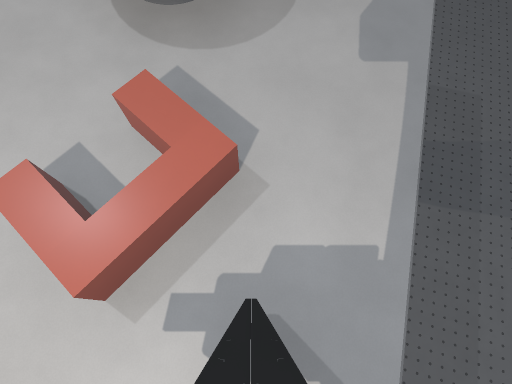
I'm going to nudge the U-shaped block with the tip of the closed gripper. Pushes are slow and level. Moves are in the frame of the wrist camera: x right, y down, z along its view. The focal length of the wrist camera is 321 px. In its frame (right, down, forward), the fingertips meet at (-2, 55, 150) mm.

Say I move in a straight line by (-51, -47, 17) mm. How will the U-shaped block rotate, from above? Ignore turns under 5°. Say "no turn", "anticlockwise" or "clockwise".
no turn

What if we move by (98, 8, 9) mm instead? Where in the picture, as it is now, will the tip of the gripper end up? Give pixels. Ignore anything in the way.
(448, 318)

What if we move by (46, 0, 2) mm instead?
(348, 308)

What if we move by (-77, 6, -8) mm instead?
(75, 329)

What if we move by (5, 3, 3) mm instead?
(261, 313)
